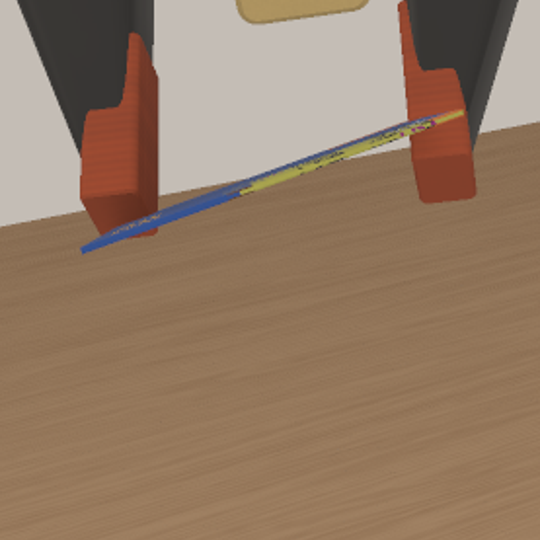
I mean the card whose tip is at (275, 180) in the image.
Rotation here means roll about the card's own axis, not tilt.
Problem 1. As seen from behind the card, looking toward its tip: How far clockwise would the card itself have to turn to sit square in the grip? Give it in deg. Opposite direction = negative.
-13
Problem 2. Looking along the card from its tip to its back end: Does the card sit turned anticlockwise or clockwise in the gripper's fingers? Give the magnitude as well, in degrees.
13 degrees anticlockwise
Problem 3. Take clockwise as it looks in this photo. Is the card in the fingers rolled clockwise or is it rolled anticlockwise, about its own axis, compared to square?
anticlockwise
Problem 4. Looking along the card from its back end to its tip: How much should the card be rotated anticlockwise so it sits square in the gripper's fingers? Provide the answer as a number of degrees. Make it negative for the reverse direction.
+13
